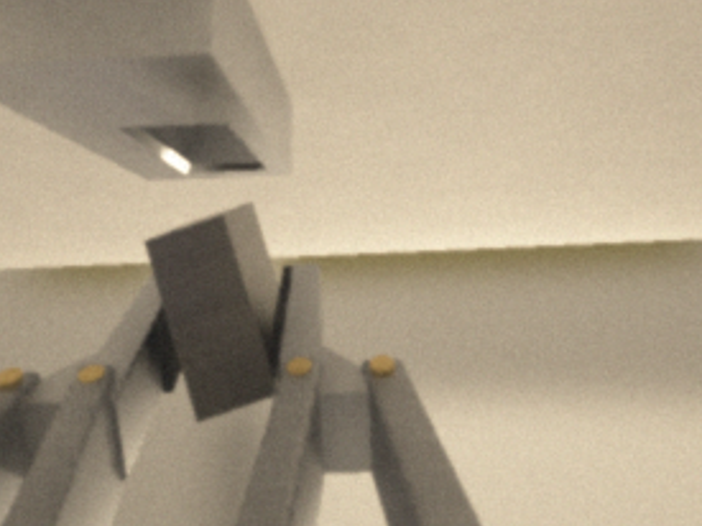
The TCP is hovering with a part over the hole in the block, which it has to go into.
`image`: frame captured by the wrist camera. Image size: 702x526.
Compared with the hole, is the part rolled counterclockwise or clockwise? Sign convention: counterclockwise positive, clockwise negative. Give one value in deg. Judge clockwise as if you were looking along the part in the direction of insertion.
-1
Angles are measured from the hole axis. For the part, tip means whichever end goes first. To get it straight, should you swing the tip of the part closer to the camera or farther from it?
farther
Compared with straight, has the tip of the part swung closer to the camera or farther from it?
closer
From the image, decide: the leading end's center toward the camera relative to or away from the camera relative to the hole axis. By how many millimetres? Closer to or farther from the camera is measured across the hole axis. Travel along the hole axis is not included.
Can't tell exactly from this view: somewhere between 2.0 mm away and 14.0 mm away. I'd look again from closer, or from another side.
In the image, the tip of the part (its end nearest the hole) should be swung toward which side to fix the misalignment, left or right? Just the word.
right
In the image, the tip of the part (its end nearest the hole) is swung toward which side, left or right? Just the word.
left
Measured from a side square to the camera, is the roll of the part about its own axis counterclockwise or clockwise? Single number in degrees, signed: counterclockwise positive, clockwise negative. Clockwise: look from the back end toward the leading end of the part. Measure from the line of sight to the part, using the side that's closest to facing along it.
13
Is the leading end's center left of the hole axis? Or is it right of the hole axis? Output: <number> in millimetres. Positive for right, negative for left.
1.1
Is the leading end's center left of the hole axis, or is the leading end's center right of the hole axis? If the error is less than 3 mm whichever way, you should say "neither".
neither
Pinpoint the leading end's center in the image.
[205, 218]
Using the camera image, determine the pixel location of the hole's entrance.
[203, 152]
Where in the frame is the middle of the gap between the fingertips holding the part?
[239, 298]
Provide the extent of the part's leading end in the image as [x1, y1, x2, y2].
[143, 201, 252, 240]
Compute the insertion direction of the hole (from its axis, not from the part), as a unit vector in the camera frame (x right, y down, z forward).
[-0.03, -0.95, 0.31]
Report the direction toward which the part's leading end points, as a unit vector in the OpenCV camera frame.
[-0.31, -0.94, 0.09]
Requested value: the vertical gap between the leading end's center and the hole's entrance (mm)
14.9 mm
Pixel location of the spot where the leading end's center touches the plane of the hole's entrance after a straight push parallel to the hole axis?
[208, 158]
